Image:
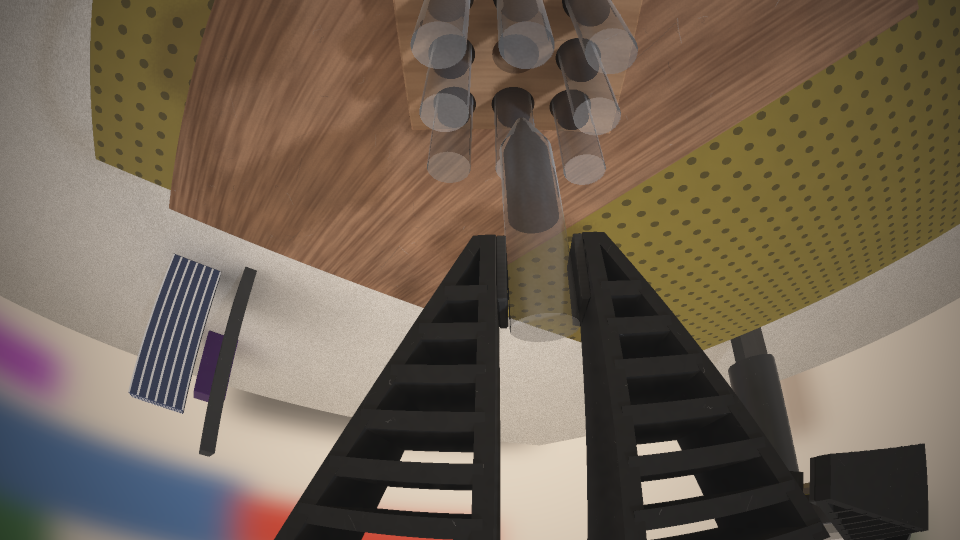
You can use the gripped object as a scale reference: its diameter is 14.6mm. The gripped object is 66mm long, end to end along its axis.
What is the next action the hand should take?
Move the gripped object 3.4 mm towards the camera. Then guide it straight in.

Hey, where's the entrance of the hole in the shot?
[515, 54]

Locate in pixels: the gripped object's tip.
[521, 122]

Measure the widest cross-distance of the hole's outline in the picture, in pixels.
47

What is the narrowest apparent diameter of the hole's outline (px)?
39

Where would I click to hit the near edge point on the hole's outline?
[513, 34]

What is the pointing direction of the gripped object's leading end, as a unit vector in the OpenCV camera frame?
[-0.01, -0.85, 0.53]

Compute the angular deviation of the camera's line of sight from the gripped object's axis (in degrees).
38

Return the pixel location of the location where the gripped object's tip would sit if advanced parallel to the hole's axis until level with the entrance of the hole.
[515, 62]

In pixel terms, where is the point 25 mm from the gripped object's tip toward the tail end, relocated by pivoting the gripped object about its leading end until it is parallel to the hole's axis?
[526, 181]
